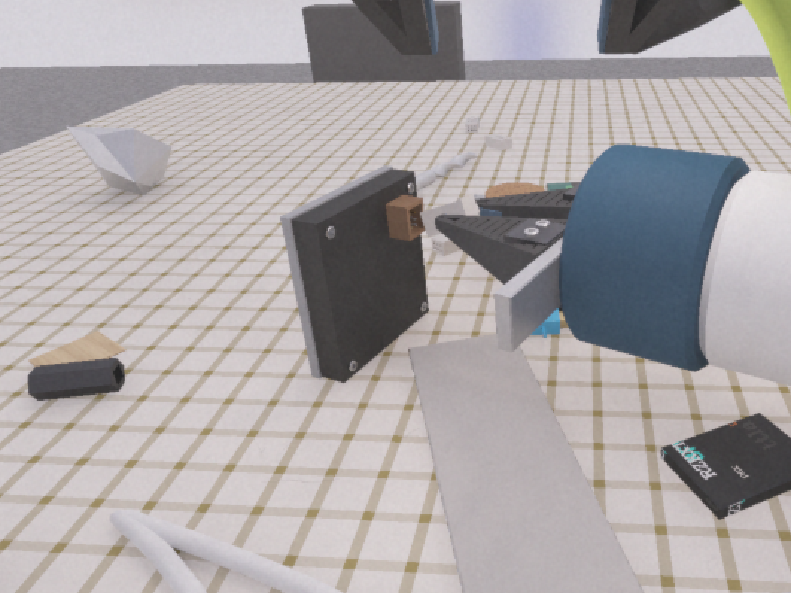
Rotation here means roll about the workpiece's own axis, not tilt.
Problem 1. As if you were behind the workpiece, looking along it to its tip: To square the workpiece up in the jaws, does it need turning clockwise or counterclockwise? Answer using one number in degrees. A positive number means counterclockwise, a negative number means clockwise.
9
